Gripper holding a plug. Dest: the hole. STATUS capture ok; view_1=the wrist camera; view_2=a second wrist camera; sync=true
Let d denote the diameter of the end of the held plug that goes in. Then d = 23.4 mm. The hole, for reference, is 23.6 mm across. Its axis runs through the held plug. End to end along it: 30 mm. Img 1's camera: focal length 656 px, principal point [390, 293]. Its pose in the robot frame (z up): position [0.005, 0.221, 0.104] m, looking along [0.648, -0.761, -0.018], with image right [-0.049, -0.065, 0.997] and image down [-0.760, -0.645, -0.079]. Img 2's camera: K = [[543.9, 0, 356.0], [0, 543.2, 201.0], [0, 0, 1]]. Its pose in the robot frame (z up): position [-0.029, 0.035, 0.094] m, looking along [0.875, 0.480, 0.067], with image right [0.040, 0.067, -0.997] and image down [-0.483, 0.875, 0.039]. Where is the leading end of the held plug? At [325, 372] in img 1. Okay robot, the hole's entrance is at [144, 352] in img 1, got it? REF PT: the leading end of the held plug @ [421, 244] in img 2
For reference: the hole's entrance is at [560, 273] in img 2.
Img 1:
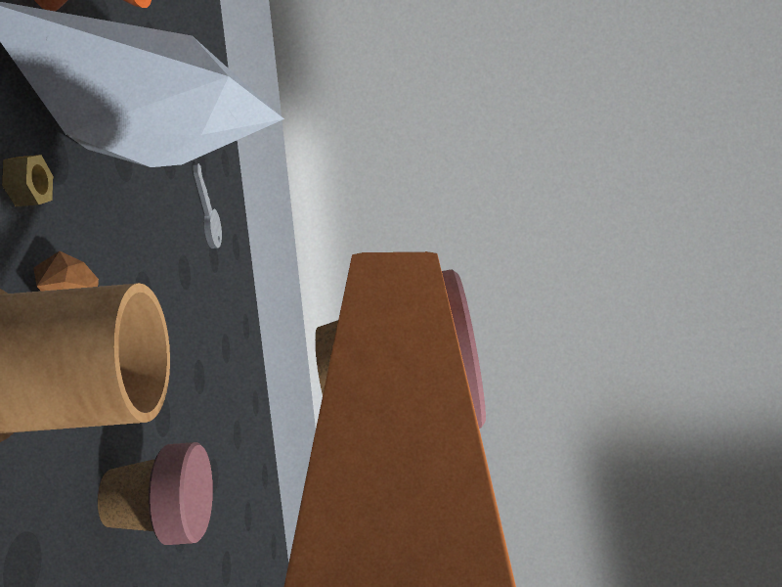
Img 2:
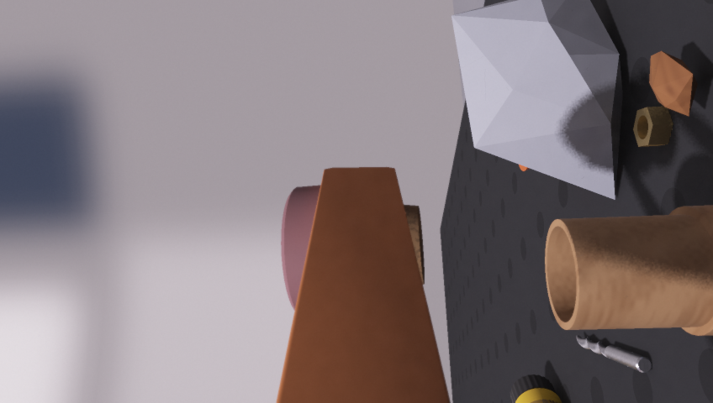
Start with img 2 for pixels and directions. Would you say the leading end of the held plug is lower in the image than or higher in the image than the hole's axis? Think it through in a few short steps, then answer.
Leading end at [421, 244], hole at [560, 273]
Gap along the axis ≈ 34.1 mm
Pushed straight in, it lands at [566, 239]
Its miss has a component of 33.6 px up in the image
Scale that way ≈ 4.16 px/mm
Offset = 33.6 / 4.16 = 8.1 mm
So: higher
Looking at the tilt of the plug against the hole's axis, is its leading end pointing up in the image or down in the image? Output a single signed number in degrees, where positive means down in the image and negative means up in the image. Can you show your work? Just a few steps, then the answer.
Leading end at [421, 244]
30 mm back along its center line: [300, 252]
If it were straight, that would be at [298, 248]
The difference has a component of 3.1 px down in the image
At about 4.06 px/mm, that's 3.1 / 4.06 = 0.8 mm
Its rear end leans asin(0.8 / 30) = 2° that way, so its leading end points up in the image
So: -2
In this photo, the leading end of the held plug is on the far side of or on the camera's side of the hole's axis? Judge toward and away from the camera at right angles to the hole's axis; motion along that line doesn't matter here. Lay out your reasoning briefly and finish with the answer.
Img 2: leading end at [421, 244], hole at [560, 273]
Img 1: leading end at [325, 372], hole at [144, 352]
Let g be the gap along the axis, d the offset away from img 2's camera, and s the offset downward in img 2
s ≈ -8.1 mm
In img 2 it looks 30.8 mm out along the axis: 0.96 g + 0.28 d + 0.01 s = 30.8
In img 1 it looks 7.0 mm across the axis (down is positive): -1.0 d - 0.03 s = 7.0
Solving: g = 34.1 mm, d = -6.8 mm
So: camera's side
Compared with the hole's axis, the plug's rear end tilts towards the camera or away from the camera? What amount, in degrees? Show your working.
If it were straight, the plug would be seen about 87° from end-on
It's seen about 92° from end-on
Its rear end leans 92 - 87 = 5° away from the camera, so its leading end points towards the camera
So: away, 5°
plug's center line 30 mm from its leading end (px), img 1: [468, 347]
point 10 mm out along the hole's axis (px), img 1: [195, 348]
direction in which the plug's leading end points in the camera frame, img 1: [-0.98, 0.17, 0.03]
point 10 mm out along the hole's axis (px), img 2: [519, 274]
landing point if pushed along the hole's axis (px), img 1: [161, 384]
